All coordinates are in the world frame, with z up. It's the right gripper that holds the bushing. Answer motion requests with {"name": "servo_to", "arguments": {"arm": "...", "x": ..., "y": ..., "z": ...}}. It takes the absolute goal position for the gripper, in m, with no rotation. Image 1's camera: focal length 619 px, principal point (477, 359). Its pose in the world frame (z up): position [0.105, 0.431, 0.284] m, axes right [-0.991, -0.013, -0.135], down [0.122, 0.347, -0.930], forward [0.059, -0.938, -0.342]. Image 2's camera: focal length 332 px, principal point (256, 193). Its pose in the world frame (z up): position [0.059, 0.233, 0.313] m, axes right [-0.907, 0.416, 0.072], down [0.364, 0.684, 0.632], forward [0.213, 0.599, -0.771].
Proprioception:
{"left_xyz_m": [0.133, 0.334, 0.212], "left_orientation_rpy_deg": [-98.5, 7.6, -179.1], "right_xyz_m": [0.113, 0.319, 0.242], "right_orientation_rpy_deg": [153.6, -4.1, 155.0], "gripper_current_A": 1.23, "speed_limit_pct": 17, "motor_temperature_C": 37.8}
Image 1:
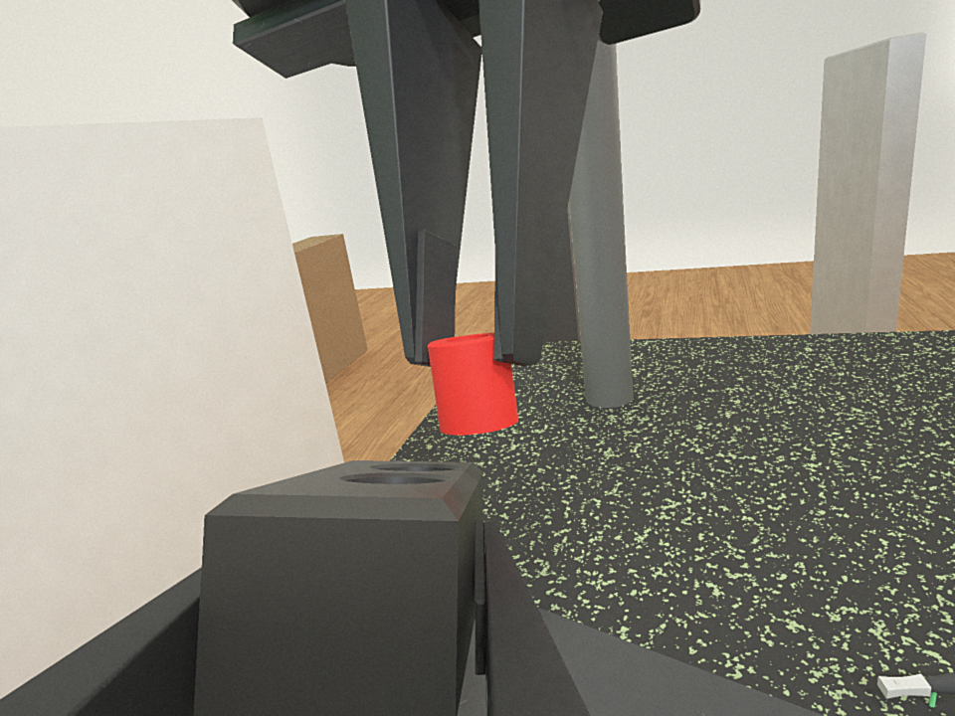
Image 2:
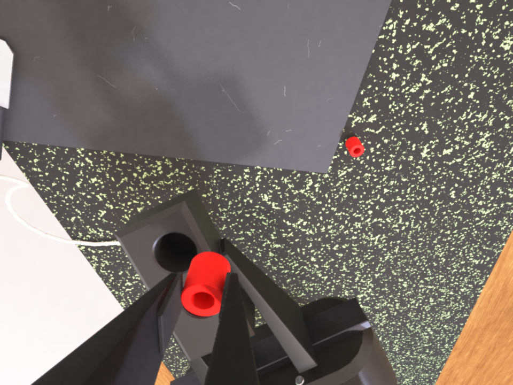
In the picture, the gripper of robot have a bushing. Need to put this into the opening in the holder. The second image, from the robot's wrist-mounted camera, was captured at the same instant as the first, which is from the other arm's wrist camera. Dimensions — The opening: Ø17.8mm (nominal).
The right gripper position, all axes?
[0.113, 0.319, 0.242]

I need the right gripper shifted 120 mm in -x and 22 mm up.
{"name": "servo_to", "arguments": {"arm": "right", "x": -0.007, "y": 0.319, "z": 0.264}}
